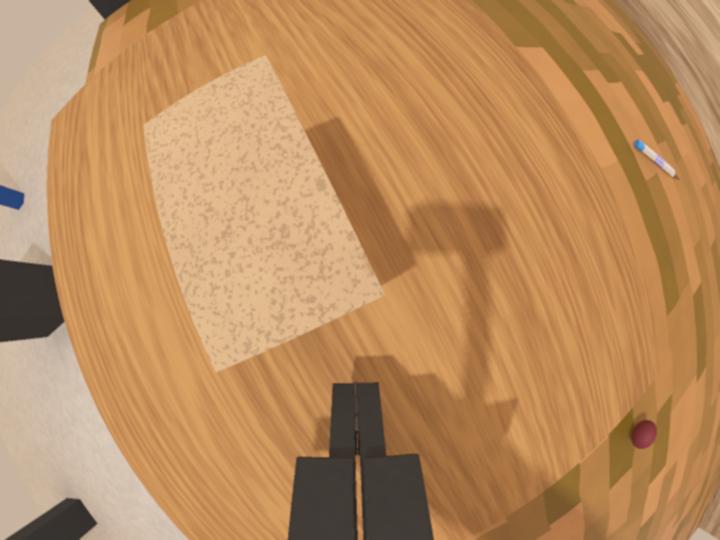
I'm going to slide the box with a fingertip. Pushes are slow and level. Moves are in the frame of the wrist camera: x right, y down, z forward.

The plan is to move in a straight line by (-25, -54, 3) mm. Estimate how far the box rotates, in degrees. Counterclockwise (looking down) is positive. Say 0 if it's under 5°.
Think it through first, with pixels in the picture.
The push goes from (356, 397) to (300, 281).
In the picture, it goes mostly up.
The center of mass is at (265, 216). Projected to the push's height, it's at (273, 223).
The push's line passes through the center of mass.
Pushing up, through the center of mass, slides it with almost no turn.
Answer: 0
